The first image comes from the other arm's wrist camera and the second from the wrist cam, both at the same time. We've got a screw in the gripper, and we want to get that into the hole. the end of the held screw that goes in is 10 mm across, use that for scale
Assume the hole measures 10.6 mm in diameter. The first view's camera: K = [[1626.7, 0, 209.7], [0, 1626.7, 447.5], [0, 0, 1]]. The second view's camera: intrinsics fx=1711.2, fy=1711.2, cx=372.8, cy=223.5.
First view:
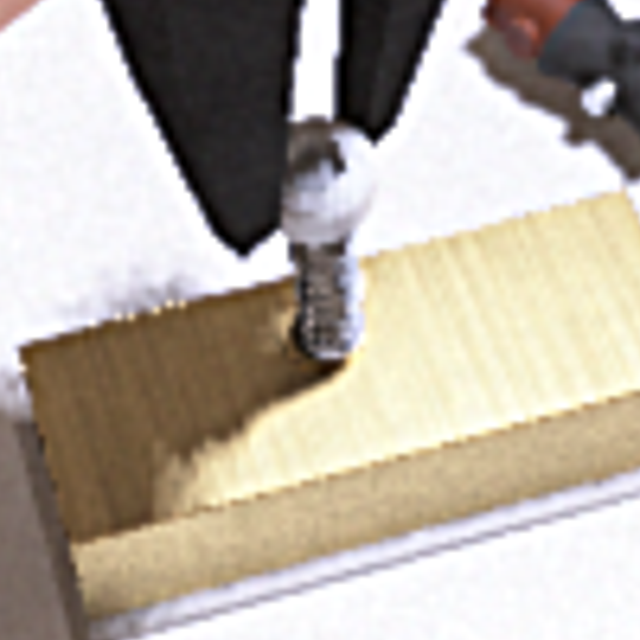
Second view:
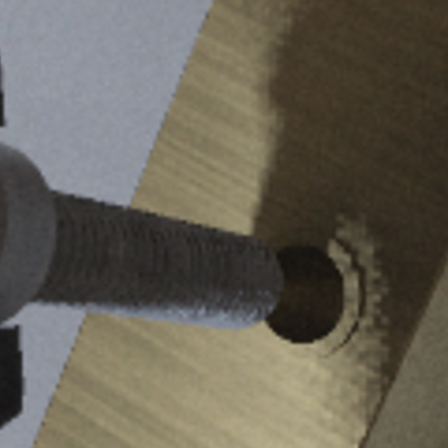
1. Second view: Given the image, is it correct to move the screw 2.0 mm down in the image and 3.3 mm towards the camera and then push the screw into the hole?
Not yet. Tilt the screw's tail end 8° down in the image, pivoting on its leading end. Then make that move, and guide it straight in.
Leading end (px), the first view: [333, 330]
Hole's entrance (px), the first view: [322, 331]
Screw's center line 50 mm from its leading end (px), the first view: [313, 167]
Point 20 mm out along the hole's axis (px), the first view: [328, 263]
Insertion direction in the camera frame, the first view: [0.02, 0.44, 0.90]
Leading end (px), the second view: [242, 282]
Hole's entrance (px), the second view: [300, 294]
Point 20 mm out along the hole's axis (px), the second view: [204, 307]
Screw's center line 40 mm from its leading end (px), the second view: [4, 240]
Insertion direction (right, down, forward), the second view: [0.42, -0.03, 0.91]
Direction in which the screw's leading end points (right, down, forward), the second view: [0.42, 0.12, 0.90]
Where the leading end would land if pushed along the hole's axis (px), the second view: [271, 279]
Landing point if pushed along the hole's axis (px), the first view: [331, 350]
